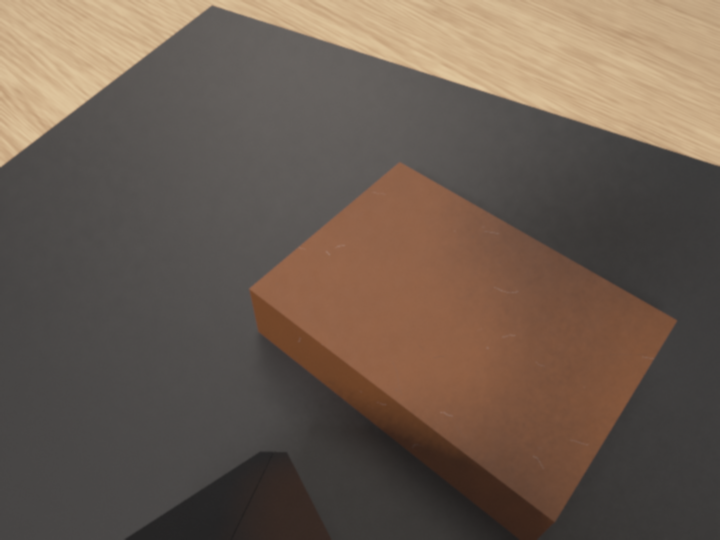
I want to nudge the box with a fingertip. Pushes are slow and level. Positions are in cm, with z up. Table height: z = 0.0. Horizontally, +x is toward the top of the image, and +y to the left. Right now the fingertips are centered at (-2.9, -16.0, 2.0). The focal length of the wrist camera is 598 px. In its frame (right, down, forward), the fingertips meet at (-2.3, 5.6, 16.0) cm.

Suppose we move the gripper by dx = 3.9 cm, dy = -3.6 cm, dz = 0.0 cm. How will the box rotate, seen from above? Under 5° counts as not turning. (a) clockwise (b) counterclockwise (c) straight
c

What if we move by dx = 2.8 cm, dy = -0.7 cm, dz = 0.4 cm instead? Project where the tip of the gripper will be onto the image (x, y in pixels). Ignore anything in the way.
(304, 378)

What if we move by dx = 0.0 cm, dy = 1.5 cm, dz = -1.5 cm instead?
(226, 496)
